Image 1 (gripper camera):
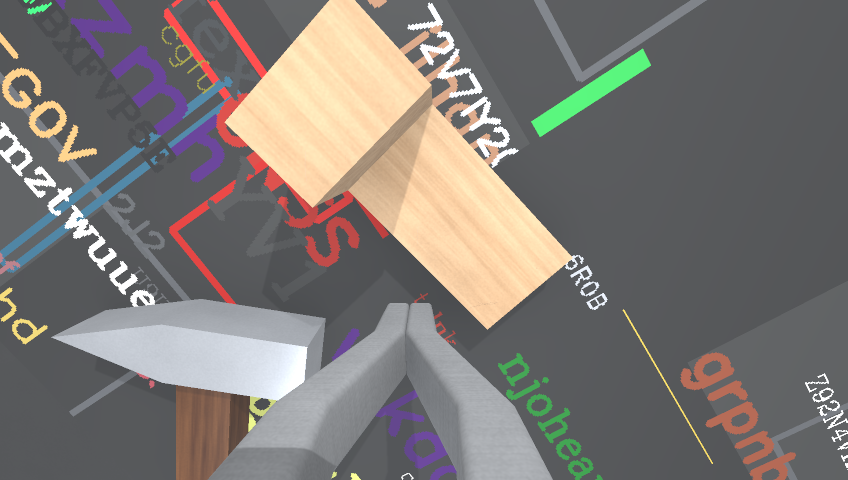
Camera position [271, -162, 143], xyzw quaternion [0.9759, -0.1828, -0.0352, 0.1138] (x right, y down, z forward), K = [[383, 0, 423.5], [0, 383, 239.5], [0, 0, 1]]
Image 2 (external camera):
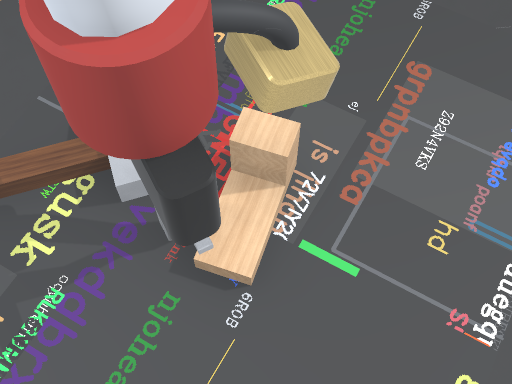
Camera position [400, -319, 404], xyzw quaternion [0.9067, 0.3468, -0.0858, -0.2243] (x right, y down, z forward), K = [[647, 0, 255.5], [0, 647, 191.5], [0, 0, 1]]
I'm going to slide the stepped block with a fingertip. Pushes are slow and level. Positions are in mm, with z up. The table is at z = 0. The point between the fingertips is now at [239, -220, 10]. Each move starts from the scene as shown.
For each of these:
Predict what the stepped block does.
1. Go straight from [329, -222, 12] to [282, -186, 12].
It slides, and turns clockwise by about 20° (seen from above).
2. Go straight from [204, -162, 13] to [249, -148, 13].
It slides, and turns clockwise by about 30° (seen from above).
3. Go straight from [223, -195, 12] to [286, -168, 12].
It slides, and turns counterclockwise by about 50° (seen from above).
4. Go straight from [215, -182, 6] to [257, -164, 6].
It slides along with almost no turn.
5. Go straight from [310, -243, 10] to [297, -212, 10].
It slides along with almost no turn.
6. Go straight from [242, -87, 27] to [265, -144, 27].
It slides, and turns clockwise by about 20° (seen from above).
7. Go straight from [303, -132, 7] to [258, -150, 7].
It slides, and turns counterclockwise by about 35° (seen from above).
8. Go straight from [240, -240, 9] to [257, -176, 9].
It slides, and turns counterclockwise by about 25° (seen from above).
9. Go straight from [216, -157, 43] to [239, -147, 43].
It slides, and turns clockwise by about 15° (seen from above).
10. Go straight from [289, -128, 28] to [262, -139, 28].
It slides, and turns counterclockwise by about 20° (seen from above).
